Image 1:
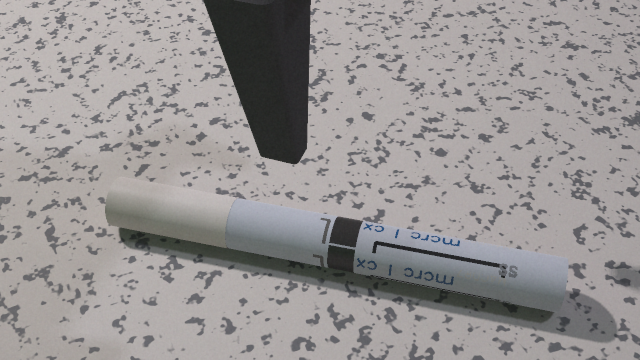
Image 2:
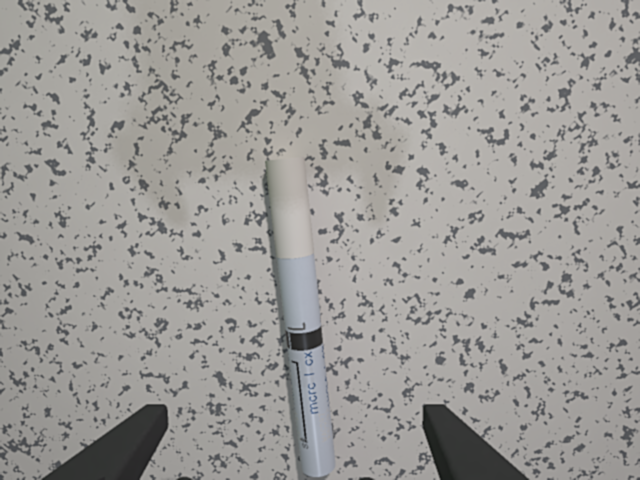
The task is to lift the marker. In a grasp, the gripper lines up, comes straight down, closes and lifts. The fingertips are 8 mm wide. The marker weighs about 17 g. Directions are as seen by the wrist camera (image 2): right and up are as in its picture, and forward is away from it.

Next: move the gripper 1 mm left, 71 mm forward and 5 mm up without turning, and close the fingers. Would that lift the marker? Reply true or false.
true

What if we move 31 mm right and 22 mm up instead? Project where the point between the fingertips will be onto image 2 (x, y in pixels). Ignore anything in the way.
[401, 342]

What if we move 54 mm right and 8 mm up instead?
[476, 387]
